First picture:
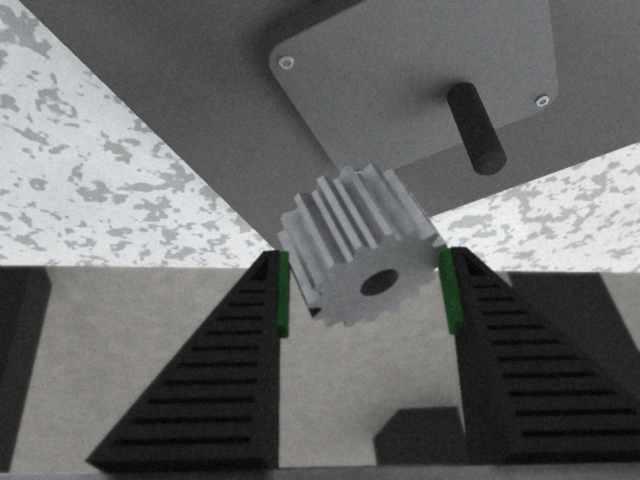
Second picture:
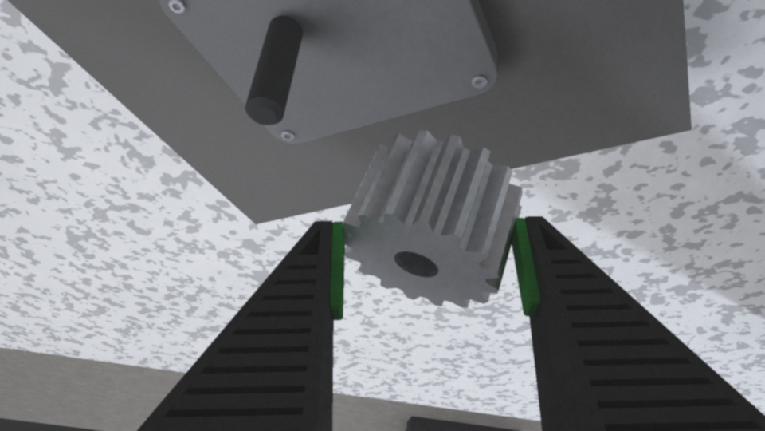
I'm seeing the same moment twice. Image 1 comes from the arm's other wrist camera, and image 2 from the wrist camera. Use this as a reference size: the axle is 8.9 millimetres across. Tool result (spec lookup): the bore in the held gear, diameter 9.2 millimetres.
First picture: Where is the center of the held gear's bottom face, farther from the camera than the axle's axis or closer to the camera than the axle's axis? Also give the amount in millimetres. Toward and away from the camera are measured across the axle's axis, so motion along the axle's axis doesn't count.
16.4 mm closer
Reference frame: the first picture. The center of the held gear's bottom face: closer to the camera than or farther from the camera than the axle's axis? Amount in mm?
16.4 mm closer
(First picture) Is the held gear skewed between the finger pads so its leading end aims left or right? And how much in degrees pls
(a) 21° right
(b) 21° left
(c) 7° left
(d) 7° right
b
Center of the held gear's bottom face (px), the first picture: [343, 217]
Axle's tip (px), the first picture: [491, 167]
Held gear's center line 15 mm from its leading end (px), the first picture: [369, 264]
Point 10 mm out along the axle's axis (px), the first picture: [503, 195]
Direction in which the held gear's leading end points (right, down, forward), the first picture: [-0.37, -0.73, 0.57]
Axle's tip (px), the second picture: [263, 116]
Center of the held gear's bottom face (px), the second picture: [445, 185]
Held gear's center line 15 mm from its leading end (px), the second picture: [424, 242]
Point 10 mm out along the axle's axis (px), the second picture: [254, 149]
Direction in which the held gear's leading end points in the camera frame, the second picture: [0.34, -0.79, 0.51]
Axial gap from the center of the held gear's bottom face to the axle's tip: 14.5 mm
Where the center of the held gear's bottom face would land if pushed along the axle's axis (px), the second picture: [446, 134]
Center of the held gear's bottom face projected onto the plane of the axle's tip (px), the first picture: [335, 173]
